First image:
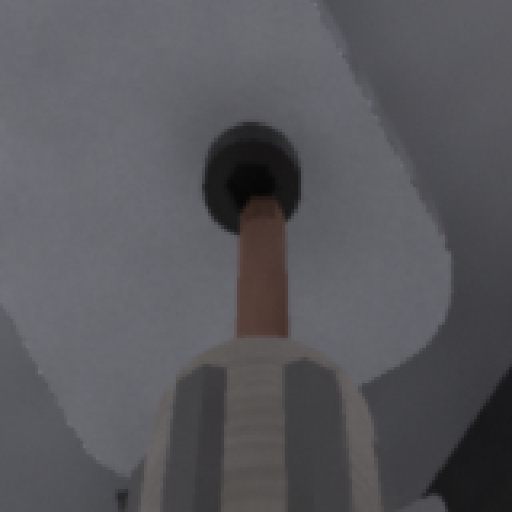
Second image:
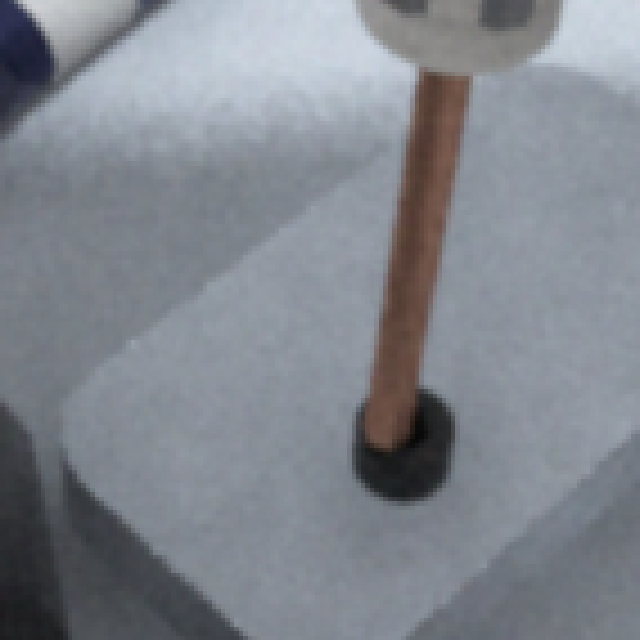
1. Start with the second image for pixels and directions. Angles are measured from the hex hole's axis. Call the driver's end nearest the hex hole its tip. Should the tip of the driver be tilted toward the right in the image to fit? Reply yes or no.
yes
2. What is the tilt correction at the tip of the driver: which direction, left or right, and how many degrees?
Right, 2°
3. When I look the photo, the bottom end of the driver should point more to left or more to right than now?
right
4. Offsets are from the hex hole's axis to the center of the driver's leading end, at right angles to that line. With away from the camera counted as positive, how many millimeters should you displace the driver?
2 mm
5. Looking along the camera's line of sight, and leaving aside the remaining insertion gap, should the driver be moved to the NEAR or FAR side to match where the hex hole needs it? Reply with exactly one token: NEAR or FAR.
FAR
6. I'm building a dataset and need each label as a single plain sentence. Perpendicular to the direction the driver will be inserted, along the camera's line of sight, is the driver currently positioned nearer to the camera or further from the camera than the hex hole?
It is positioned nearer to the camera.
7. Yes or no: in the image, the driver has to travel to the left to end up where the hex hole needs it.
No
